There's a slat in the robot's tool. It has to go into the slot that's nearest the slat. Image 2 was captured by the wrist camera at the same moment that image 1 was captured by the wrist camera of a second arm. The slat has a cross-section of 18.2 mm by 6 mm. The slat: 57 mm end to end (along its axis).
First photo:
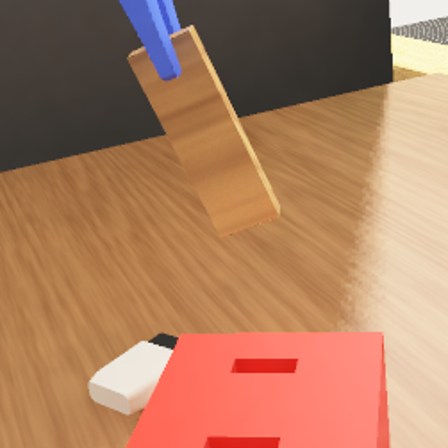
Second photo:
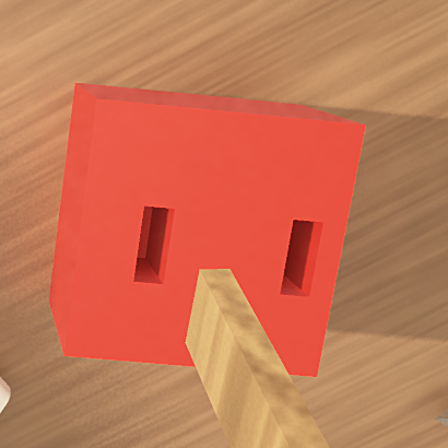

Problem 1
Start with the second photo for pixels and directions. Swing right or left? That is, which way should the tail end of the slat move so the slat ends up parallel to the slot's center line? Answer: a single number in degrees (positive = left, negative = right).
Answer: 3
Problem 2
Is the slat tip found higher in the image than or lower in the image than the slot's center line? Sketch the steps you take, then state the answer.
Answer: Tip at [206, 306], slot at [153, 245]
Gap along the axis ≈ 47.8 mm
Pushed straight in, it lands at [154, 239]
Its miss has a component of 5.6 px up in the image
Scale that way ≈ 3.81 px/mm
Offset = 5.6 / 3.81 = 1.5 mm
=> higher
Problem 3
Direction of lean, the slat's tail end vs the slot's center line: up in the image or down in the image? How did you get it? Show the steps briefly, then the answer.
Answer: Tip at [206, 306]
30 mm back along its center line: [260, 416]
If it were straight, that would be at [256, 369]
The difference has a component of 50.5 px down in the image
At about 5.58 px/mm, that's 50.5 / 5.58 = 9.1 mm
Its tail end leans asin(9.1 / 30) = 18° that way, so its tip points up in the image
=> down
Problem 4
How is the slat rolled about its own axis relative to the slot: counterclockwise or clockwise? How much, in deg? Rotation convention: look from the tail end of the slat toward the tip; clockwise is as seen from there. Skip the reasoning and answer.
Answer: 4° counterclockwise
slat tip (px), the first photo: [250, 222]
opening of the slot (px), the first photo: [264, 365]
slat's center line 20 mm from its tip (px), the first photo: [220, 162]
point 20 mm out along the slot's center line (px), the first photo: [257, 308]
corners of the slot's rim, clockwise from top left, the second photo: [144, 205], [174, 208], [163, 284], [133, 281]
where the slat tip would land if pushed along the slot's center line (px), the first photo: [269, 365]
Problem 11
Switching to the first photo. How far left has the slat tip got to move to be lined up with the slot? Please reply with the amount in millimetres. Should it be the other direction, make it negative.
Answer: 1.4
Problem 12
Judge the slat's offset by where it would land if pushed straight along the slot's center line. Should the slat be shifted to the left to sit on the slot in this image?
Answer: Yes
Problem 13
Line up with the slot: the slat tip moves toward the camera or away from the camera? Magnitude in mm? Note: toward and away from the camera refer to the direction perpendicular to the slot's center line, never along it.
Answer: 0.3 mm away
